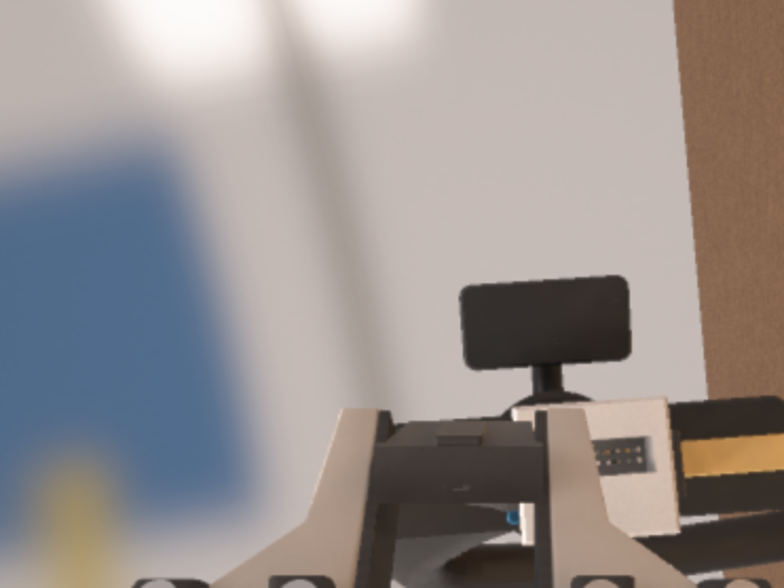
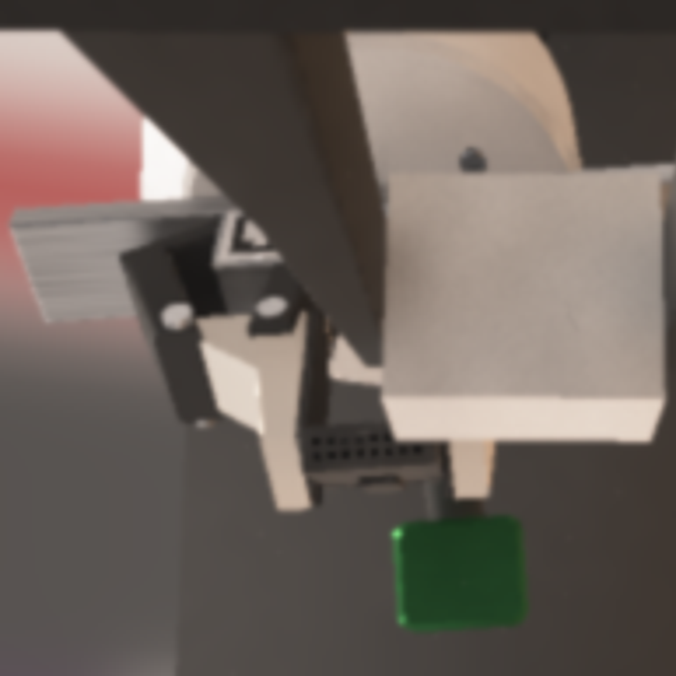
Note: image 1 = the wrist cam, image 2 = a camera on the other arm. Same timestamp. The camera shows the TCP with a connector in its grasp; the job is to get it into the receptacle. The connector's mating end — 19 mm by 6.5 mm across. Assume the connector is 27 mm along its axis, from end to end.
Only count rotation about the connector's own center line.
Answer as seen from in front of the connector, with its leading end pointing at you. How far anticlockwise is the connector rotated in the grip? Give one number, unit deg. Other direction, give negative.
0

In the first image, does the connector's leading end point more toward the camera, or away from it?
Away
